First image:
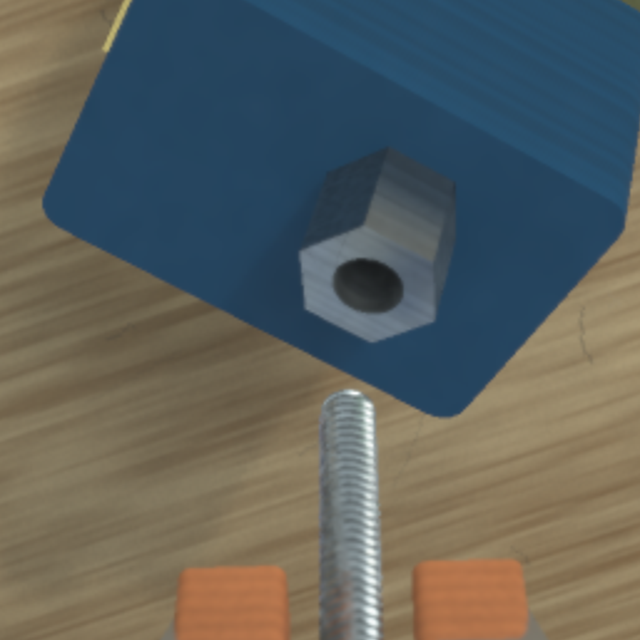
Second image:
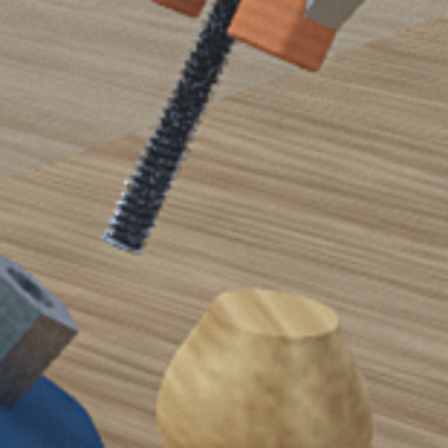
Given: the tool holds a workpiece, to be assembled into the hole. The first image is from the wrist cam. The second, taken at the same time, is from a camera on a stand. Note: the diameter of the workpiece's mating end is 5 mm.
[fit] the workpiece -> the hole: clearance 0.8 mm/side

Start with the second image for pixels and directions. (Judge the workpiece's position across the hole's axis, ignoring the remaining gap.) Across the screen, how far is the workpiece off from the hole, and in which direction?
4.4 mm to the right
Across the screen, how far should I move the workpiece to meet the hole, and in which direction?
4.4 mm to the left
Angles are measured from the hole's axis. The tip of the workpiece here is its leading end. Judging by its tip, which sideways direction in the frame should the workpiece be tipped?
Left
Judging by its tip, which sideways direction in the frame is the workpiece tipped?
Right
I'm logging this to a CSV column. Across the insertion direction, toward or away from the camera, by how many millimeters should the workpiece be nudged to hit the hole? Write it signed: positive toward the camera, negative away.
5.2
